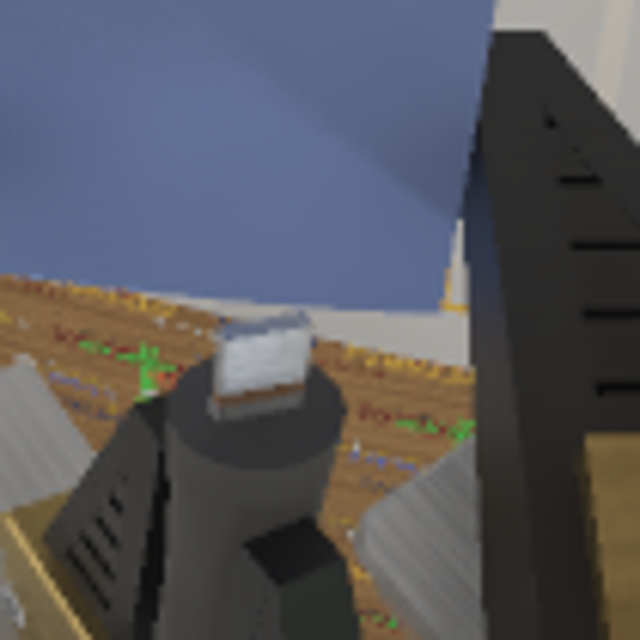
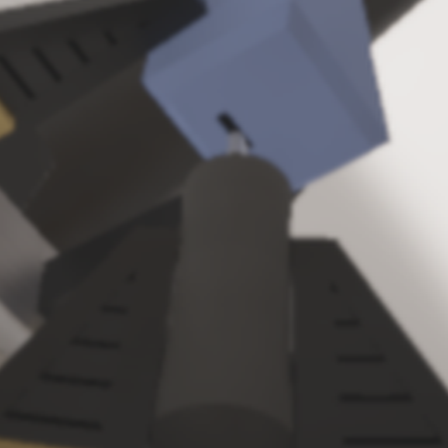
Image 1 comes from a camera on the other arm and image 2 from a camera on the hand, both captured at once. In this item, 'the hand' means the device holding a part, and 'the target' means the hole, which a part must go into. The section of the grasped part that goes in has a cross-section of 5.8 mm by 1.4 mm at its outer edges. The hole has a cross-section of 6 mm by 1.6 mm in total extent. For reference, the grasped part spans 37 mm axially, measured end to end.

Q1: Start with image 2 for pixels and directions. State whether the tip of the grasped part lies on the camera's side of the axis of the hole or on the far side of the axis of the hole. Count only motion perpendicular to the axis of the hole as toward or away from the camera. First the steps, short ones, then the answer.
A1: Image 2: leading end at (241,153), hole at (234,131)
Image 1: leading end at (265,326), hole at (244,253)
Let g be the gap along the axis, d the offset away from image 2's camera, and s the offset to the right in image 2
s ≈ 0.8 mm
In image 2 it looks 2.2 mm out along the axis: 0.57 g + 0.82 d - 0.01 s = 2.2
In image 1 it looks 1.7 mm across the axis (right is positive): -0.81 d - 0.59 s = 1.7
Solving: g = 7.7 mm, d = -2.7 mm
Answer: camera's side

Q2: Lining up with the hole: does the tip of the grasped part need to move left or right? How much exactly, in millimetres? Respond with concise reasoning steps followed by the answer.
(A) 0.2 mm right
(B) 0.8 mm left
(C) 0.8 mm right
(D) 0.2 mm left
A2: Leading end at (241,153), hole at (234,131)
Gap along the axis ≈ 7.8 mm
Pushed straight in, it lands at (243,113)
Its miss has a component of 7.3 px right
Scale that way ≈ 8.74 px/mm
Offset = 7.3 / 8.74 = 0.8 mm
Answer: B

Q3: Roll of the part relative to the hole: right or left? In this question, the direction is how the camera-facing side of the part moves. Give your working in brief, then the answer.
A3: Across its leading end, its midline runs from (234,154) to (247,152)
Matched to the hole, that would run from (235,156) to (246,150)
So it's rolled about 22° right
Answer: right

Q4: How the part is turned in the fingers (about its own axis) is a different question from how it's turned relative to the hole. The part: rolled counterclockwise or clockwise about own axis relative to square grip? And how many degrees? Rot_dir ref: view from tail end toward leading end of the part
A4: counterclockwise, 14 degrees
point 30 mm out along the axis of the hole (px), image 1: (214,565)
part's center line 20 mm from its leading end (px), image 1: (243,524)
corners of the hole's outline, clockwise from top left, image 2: (214,116), (226,110), (254,146), (243,152)
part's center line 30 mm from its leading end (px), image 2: (226,375)
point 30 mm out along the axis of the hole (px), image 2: (220,325)
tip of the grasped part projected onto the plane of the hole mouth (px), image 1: (276,231)
